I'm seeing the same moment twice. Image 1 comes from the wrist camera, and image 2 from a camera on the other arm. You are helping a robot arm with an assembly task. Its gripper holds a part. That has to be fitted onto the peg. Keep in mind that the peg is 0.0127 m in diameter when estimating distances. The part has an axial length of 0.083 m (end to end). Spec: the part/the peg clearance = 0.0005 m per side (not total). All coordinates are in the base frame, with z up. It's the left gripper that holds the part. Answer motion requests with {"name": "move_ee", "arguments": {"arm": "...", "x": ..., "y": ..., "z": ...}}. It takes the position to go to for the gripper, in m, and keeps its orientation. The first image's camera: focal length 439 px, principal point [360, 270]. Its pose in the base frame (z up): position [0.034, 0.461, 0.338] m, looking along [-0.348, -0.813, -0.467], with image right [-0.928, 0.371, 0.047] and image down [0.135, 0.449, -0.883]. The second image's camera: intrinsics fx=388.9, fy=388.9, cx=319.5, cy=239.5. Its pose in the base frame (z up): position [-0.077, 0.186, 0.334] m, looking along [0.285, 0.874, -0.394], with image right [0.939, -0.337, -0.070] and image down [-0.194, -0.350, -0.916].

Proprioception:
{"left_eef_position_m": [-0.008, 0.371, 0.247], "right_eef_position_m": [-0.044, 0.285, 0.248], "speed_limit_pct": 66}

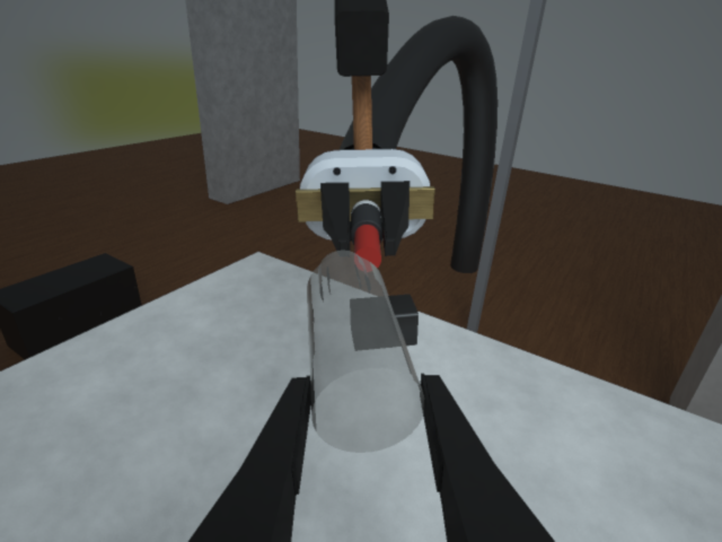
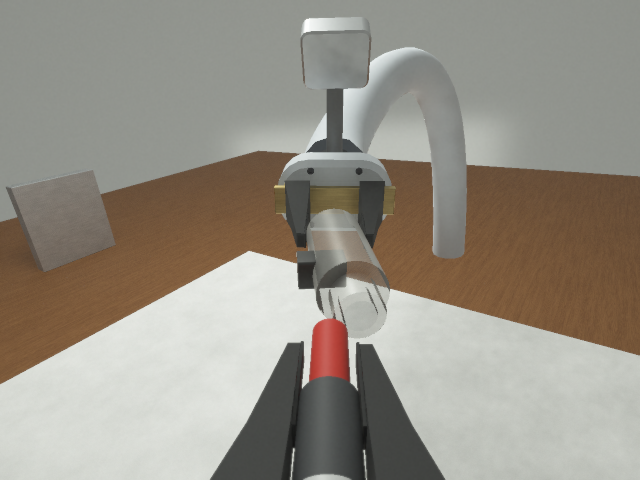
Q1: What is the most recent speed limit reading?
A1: 66%
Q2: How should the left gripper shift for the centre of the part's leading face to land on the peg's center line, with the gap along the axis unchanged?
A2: {"name": "move_ee", "arguments": {"arm": "left", "x": -0.019, "y": 0.375, "z": 0.248}}
